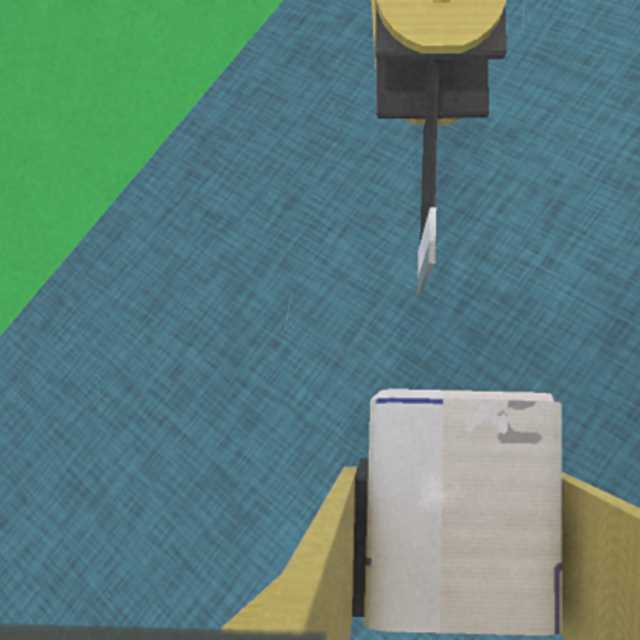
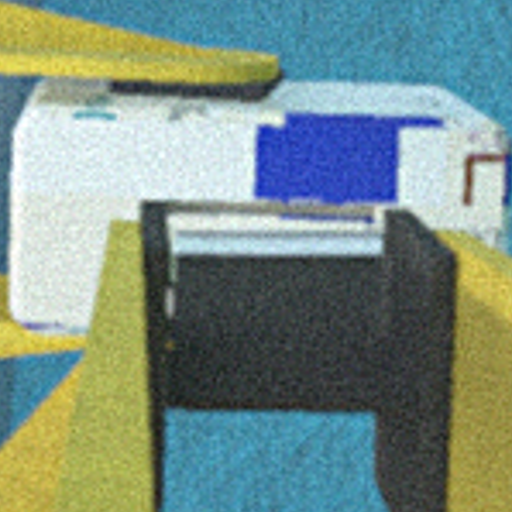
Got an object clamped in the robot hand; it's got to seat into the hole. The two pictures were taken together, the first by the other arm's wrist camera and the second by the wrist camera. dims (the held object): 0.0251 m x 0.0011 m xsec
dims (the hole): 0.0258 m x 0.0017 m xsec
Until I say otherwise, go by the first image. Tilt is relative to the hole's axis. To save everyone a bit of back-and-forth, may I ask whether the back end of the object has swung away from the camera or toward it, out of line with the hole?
Toward
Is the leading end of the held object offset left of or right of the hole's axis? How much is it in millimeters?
2 mm left
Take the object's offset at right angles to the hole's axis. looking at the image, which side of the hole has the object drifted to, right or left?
left
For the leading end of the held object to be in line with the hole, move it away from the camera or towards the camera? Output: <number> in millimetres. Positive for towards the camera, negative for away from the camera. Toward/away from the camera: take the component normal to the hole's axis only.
0
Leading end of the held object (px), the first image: (425, 281)
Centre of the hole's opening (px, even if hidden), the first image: (435, 412)
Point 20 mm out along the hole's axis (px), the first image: (437, 309)
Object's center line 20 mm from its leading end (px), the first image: (428, 181)
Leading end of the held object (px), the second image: (293, 235)
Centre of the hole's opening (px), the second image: (270, 210)
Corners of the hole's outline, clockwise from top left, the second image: (165, 200), (376, 207), (375, 220), (165, 213)
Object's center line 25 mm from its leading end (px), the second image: (310, 295)
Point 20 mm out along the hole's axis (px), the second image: (285, 246)
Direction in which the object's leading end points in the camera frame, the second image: [0.05, -0.11, 0.99]
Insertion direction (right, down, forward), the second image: [0.02, -0.10, 0.99]
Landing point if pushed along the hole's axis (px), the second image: (272, 190)
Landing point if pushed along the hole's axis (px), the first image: (422, 412)
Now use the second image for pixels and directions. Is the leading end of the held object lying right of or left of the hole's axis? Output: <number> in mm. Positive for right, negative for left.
0
